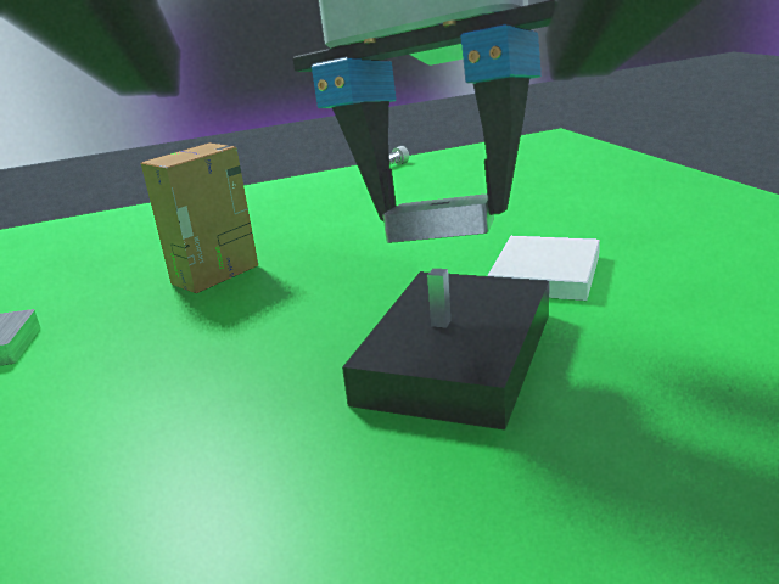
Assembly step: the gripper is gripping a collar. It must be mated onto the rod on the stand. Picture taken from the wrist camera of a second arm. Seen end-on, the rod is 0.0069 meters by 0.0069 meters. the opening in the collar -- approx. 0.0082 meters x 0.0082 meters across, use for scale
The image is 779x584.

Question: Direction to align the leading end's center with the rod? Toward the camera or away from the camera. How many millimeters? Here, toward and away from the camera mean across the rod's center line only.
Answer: Toward, 4.6 mm
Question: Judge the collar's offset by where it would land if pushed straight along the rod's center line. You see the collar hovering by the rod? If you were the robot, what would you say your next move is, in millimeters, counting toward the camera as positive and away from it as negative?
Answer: +4.6 mm
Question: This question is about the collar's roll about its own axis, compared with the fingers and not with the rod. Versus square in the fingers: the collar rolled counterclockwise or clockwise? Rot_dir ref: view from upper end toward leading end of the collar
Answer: Counterclockwise
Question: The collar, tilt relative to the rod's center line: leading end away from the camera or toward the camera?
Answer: Toward
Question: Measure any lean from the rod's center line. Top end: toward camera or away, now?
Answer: away
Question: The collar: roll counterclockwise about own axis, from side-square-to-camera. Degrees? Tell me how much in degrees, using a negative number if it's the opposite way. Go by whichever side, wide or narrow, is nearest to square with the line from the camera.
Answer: -8
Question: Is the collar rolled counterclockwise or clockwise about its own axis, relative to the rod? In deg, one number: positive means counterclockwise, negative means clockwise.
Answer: 11
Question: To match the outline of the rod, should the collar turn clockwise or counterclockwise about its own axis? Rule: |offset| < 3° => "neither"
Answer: Clockwise
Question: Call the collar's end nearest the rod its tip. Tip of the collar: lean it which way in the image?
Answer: Left
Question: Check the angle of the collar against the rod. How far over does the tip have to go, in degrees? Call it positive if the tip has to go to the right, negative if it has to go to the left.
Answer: -3°
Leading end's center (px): [442, 230]
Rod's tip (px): [437, 271]
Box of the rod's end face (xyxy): [428, 267, 446, 274]
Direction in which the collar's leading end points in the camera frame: [0.13, 0.97, 0.22]
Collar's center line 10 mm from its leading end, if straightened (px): [441, 207]
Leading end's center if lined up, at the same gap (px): [435, 235]
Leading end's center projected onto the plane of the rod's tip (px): [445, 266]
